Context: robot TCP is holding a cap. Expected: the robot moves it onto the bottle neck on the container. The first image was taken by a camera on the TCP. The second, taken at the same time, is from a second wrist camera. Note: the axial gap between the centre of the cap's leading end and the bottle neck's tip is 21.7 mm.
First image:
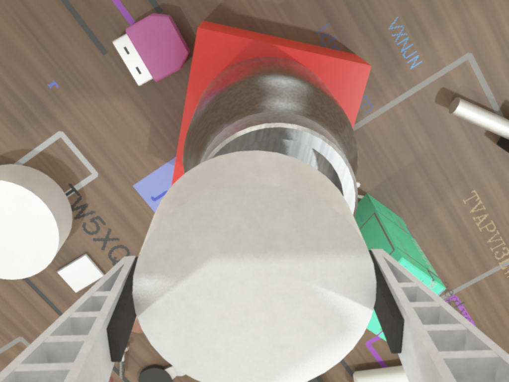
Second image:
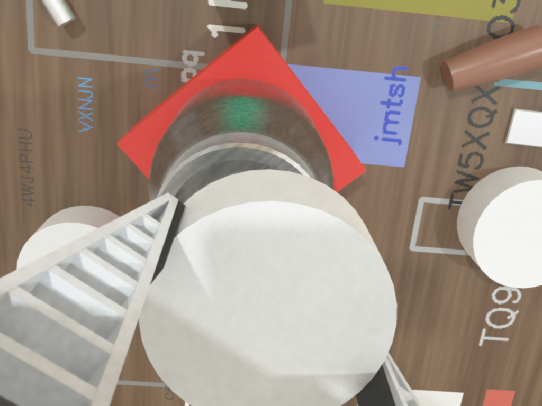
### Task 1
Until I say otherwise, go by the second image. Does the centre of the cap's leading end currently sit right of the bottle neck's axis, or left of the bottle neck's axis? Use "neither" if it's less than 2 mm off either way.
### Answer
Right
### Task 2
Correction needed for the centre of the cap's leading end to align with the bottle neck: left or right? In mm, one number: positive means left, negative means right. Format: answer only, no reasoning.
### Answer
+6.6
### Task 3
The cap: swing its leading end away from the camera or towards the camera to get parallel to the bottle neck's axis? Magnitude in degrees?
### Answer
0°
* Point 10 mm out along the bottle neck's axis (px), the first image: (277, 219)
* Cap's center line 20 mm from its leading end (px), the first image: (254, 294)
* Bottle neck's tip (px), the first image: (275, 204)
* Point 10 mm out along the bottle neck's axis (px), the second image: (238, 244)
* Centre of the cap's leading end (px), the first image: (253, 248)
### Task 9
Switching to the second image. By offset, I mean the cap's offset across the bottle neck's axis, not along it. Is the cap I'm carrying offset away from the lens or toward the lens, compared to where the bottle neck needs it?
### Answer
It's offset away from the lens.
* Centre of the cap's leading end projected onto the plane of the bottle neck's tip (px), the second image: (264, 237)
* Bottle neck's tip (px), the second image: (239, 228)
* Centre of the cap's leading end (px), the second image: (266, 274)
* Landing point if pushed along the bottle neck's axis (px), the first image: (252, 211)
